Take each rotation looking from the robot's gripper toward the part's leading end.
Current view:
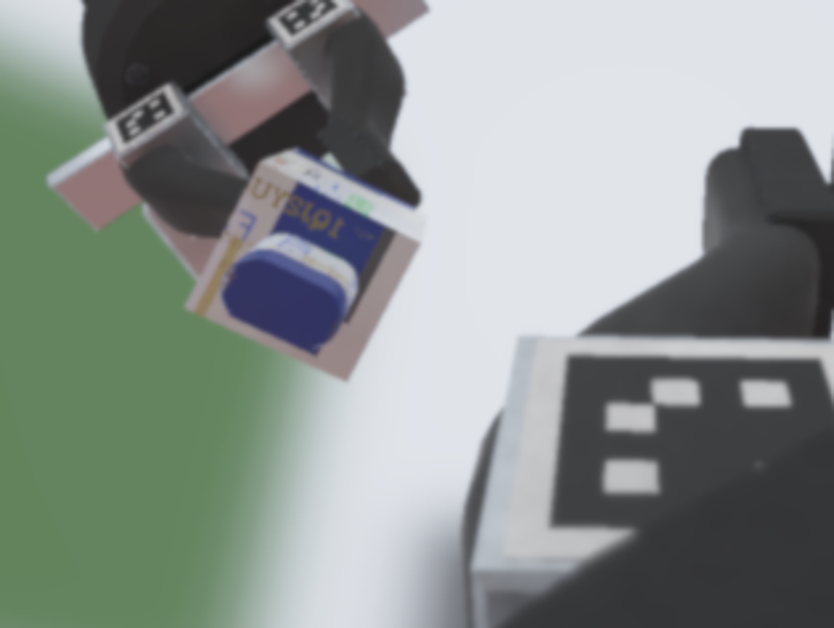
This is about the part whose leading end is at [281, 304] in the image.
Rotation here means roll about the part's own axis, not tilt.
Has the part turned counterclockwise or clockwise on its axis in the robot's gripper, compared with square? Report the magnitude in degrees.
clockwise, 27°

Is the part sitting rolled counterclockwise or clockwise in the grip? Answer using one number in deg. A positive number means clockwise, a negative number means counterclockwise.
27
